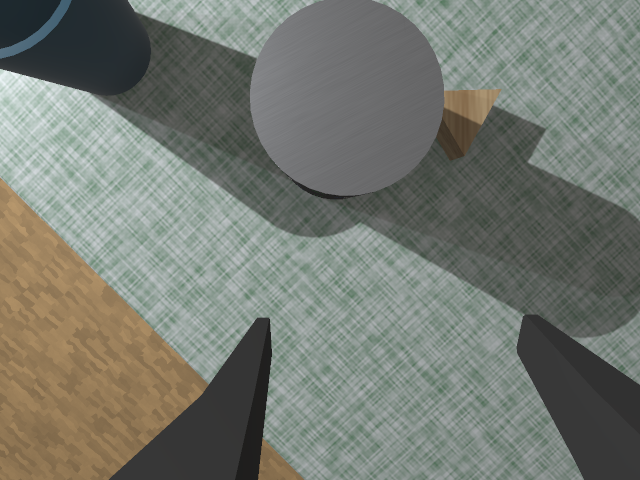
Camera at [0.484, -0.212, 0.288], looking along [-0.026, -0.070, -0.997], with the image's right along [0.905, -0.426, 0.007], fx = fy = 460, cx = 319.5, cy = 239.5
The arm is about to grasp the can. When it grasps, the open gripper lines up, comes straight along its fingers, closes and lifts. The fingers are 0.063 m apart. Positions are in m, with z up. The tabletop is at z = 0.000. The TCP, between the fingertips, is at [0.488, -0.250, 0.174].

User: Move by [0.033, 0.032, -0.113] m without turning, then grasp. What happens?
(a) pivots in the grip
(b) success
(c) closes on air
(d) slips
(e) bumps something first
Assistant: e

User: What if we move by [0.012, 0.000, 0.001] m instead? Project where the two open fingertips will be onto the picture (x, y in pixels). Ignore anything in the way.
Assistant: [315, 315] and [566, 312]

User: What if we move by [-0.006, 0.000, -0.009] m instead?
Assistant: [255, 334] and [485, 331]

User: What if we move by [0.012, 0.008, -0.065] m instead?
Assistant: [305, 258] and [466, 256]

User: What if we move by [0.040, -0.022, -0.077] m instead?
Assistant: [397, 290] and [546, 288]
